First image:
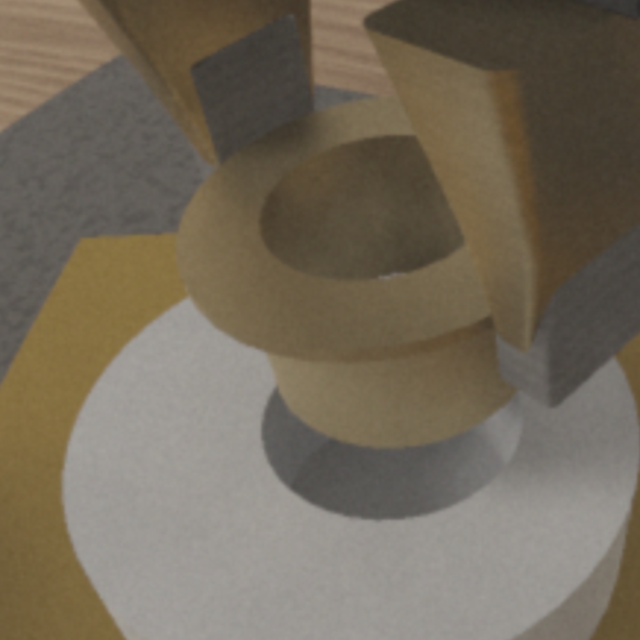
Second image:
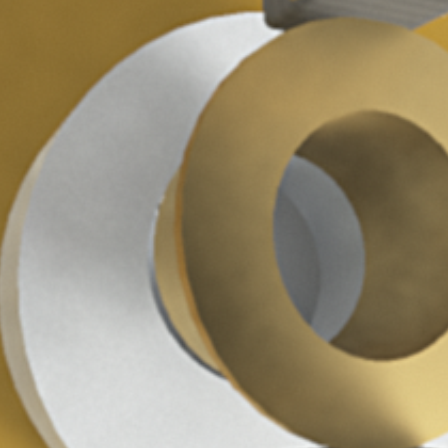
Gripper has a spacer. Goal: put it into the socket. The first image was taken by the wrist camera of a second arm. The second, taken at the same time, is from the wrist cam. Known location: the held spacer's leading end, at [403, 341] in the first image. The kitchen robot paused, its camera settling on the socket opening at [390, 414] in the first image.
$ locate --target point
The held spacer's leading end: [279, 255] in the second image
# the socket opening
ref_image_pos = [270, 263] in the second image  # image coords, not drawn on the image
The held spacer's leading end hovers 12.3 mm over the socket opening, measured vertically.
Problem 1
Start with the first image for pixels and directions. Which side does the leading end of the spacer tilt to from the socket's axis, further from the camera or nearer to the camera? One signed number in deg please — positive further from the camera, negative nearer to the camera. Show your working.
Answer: If it were straight, the spacer would be seen about 48° from end-on
It's seen about 45° from end-on
Its rear end leans 48 - 45 = 3° nearer to the camera, so its leading end points further from the camera
=> +3
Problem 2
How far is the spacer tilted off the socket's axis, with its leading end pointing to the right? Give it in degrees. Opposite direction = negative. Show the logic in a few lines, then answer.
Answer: Leading end at [403, 341]
20 mm back along its center line: [383, 235]
If it were straight, that would be at [393, 228]
The difference has a component of 11.0 px to the left
At about 7.7 px/mm, that's 11.0 / 7.7 = 1.4 mm
Its rear end leans asin(1.4 / 20) = 4° that way, so its leading end points to the right
=> +4
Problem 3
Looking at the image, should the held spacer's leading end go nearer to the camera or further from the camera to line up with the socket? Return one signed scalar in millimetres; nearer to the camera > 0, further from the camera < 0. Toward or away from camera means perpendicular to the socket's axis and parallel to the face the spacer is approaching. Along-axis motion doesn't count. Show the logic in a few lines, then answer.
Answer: The first image: leading end at [403, 341], socket at [390, 414]
The second image: leading end at [279, 255], socket at [270, 263]
Let g be the gap along the axis, d the offset away from the first image's camera, and s the offset to the right in the first image
s ≈ 3.0 mm
In the first image it looks 10.2 mm out along the axis: 0.69 g + 0.72 d - 0.01 s = 10.2
In the second image it looks 1.5 mm out along the axis: 0.41 g - 0.7 d - 0.58 s = 1.5
Solving: g = 12.2 mm, d = 2.5 mm
=> +2.5
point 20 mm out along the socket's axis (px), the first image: [379, 314]
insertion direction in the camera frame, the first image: [0.06, 0.67, 0.74]
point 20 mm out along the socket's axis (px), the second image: [327, 250]
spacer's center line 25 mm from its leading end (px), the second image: [379, 236]
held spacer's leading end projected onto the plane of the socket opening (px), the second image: [247, 263]
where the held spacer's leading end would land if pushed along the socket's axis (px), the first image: [409, 401]
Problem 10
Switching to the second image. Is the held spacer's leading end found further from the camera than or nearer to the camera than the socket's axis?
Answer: nearer
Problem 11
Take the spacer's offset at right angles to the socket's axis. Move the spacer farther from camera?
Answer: Yes
